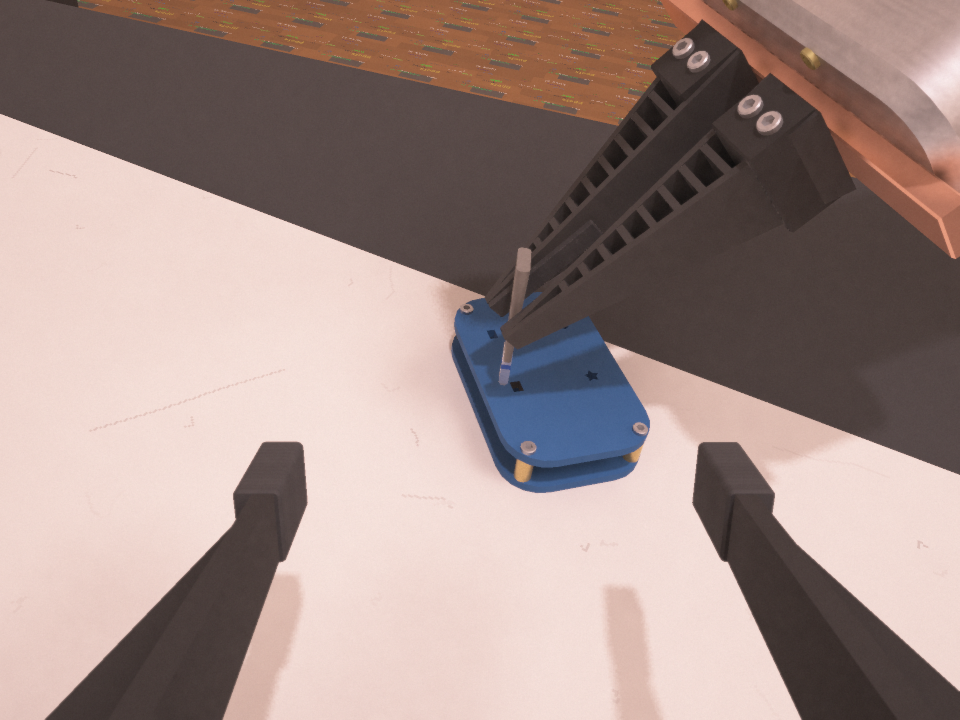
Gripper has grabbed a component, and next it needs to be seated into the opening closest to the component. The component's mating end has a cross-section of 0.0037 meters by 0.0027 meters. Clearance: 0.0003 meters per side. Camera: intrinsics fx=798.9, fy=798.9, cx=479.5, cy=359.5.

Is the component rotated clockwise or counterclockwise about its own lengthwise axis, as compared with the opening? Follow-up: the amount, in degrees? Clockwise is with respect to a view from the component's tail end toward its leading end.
Unclear from this view: probably between 42.0° clockwise and 15.0° clockwise. I'd look again from closer, or from another side.

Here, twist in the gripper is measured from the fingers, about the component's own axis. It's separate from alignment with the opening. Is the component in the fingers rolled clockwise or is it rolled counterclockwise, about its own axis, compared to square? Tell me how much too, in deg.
Can't tell exactly from this view: probably between 31.0° clockwise and 4.0° clockwise. I'd look again from closer, or from another side.

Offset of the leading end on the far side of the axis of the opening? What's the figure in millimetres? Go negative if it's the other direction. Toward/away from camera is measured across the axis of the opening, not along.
-2.1

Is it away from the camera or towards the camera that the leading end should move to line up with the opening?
away

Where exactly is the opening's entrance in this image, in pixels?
(516, 386)

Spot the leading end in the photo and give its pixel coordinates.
(502, 383)

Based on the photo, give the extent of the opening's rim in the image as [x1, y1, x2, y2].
[509, 380, 524, 392]

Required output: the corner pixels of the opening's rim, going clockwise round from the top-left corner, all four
(509, 382), (519, 380), (524, 390), (513, 392)

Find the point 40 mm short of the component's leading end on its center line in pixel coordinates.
(521, 274)

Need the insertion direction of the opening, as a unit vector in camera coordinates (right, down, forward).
[-0.10, 0.73, 0.67]

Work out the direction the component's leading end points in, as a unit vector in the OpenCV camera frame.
[-0.10, 0.73, 0.67]

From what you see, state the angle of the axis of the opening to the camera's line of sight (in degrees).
46.2°

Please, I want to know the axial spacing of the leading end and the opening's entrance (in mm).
2.3 mm

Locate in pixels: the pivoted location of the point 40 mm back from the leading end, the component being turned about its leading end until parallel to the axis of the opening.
(521, 274)

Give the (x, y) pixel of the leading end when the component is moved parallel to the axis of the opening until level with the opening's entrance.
(501, 388)

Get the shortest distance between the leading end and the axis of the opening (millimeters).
4.7 mm
